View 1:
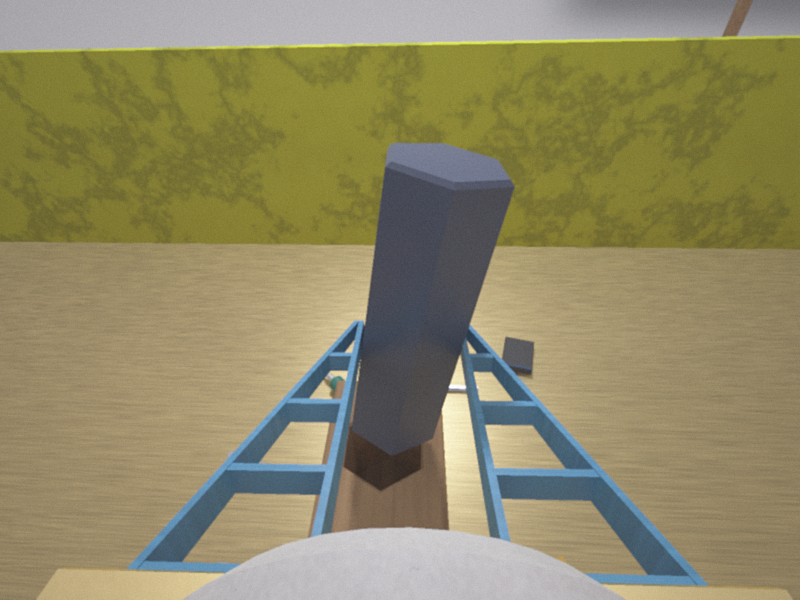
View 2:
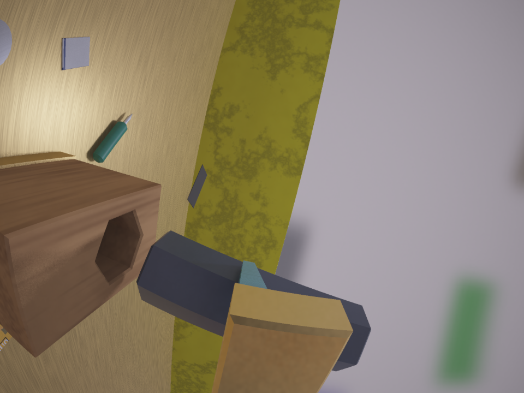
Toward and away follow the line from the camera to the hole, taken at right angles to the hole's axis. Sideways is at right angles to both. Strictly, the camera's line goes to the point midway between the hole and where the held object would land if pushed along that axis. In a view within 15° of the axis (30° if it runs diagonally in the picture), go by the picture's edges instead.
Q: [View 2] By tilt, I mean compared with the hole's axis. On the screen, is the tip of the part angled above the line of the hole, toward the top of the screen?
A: Yes
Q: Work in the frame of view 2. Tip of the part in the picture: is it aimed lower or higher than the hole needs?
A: higher
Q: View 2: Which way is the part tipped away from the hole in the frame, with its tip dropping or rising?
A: rising
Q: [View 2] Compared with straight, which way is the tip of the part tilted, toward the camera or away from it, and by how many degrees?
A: Toward the camera, 9.8°
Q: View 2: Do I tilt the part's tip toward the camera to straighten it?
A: No.
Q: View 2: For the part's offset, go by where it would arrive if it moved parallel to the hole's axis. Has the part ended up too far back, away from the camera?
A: Yes
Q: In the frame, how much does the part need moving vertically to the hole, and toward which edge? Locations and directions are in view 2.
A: 1 mm, toward the top edge
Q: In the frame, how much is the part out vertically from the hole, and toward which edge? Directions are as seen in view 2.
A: 1 mm, toward the bottom edge
